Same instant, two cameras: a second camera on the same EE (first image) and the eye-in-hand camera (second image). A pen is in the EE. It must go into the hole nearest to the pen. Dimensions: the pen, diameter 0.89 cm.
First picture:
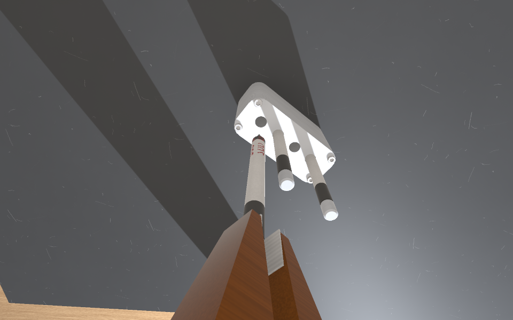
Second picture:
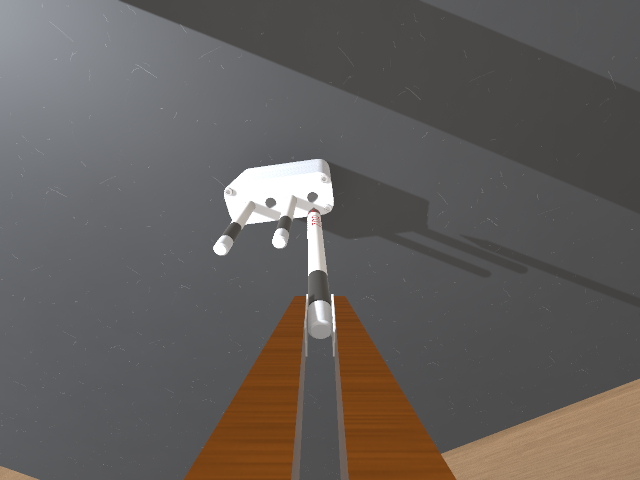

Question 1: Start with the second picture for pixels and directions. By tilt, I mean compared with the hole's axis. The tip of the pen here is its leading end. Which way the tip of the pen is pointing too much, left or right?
It points too much to the left.
